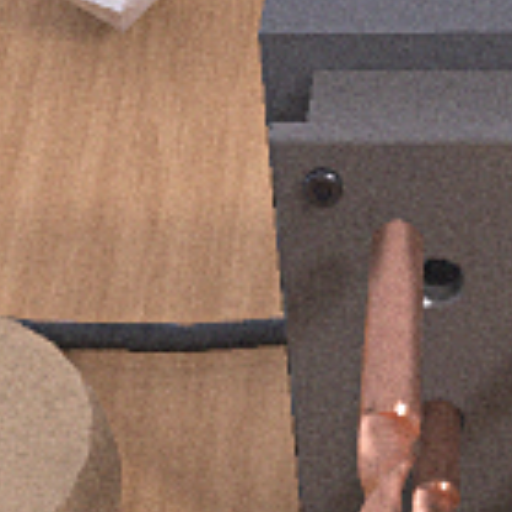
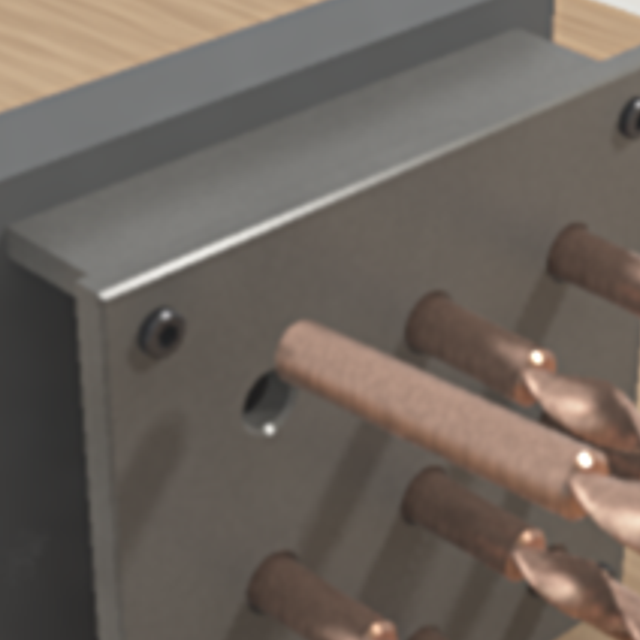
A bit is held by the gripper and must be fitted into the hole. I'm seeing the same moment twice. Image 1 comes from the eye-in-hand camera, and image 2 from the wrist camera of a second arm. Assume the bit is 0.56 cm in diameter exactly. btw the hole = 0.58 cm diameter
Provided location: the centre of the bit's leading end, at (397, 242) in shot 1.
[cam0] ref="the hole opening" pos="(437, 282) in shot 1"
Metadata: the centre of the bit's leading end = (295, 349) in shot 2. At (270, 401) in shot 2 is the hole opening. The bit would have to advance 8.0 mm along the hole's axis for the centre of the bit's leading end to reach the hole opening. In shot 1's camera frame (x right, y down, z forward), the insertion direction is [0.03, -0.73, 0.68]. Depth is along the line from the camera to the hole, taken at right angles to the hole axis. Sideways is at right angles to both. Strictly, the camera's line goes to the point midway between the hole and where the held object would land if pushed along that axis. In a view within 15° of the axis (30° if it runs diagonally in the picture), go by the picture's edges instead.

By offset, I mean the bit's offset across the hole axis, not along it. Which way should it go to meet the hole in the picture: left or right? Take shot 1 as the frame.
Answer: Right
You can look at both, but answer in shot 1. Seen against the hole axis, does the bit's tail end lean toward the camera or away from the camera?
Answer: Toward
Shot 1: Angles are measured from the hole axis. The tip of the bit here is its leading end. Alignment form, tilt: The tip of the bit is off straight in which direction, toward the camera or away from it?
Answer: The tip is off straight by 3.7° away from the camera.
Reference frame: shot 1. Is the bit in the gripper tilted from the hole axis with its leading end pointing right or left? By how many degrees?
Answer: Left, 0.4 deg
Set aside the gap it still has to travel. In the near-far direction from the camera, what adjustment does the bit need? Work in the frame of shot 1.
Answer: Move it farther from the camera.
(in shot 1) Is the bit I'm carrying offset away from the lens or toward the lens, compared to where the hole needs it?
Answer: It's offset toward the lens.
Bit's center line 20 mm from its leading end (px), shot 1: (392, 352)
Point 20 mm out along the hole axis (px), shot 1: (434, 397)
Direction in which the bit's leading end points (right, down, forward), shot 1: [0.03, -0.69, 0.73]
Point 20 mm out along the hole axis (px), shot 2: (429, 495)
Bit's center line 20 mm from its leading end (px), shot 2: (470, 432)
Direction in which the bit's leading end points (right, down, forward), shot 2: [-0.74, -0.30, 0.60]
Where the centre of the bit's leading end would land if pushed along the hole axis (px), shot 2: (232, 313)
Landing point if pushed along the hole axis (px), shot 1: (399, 199)
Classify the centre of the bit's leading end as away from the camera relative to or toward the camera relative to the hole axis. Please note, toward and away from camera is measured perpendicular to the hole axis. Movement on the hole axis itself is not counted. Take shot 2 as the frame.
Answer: Toward
